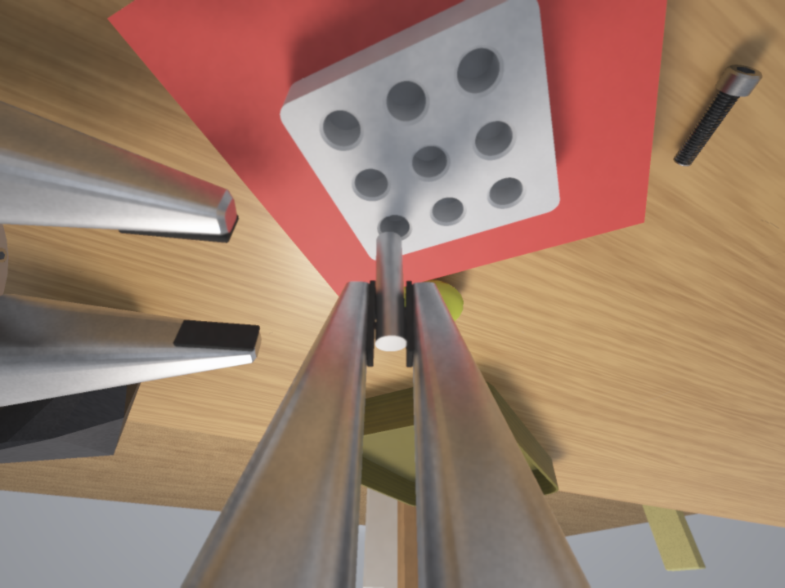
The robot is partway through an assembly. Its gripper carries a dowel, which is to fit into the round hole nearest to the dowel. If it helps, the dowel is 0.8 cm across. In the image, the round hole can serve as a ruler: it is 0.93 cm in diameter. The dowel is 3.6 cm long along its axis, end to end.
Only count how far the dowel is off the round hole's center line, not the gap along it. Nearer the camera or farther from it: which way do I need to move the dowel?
Nearer the camera.
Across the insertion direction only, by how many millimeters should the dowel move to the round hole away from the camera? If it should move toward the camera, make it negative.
-2.6 mm
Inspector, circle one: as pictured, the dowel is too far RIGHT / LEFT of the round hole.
Left
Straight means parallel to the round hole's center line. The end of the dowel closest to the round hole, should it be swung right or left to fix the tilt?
It should be swung right.
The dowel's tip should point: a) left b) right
b
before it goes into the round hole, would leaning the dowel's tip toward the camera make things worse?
yes
